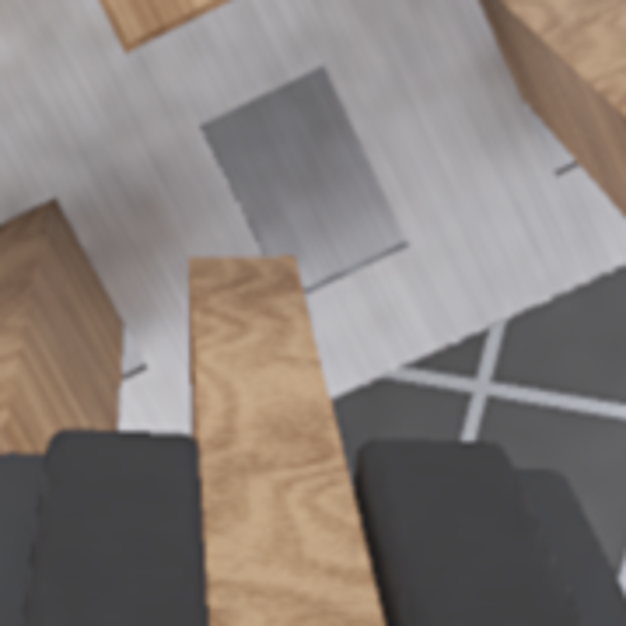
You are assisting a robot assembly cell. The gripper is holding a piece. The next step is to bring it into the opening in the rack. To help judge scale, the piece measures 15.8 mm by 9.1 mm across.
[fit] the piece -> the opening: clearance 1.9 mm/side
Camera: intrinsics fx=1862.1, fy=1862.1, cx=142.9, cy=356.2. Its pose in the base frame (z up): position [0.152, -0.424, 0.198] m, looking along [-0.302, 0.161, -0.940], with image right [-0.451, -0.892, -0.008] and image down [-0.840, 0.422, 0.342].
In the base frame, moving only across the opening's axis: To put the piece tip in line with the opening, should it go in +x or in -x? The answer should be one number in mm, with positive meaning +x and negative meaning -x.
5.1

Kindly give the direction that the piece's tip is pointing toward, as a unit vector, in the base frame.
[0.00, 0.00, -1.00]

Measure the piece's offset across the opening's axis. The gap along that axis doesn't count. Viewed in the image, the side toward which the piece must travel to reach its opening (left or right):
Right

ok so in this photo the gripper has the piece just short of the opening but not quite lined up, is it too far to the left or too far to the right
too far to the left

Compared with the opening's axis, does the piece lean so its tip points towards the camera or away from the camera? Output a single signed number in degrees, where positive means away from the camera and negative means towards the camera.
0

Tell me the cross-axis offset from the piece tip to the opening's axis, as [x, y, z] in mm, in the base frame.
[5.1, -10.0, 0.0]

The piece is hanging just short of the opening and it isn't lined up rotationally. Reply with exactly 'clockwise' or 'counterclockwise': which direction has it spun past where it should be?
clockwise

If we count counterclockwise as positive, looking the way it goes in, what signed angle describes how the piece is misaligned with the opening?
-26°

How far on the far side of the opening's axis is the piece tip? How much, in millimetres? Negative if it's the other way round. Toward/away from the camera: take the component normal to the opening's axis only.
7.5
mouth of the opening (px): (305, 186)
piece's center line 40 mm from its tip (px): (266, 541)
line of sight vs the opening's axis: 15°
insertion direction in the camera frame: [0.01, -0.34, 0.94]
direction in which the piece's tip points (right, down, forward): [0.01, -0.34, 0.94]
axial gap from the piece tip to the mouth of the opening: 18.1 mm
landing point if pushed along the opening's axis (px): (233, 278)
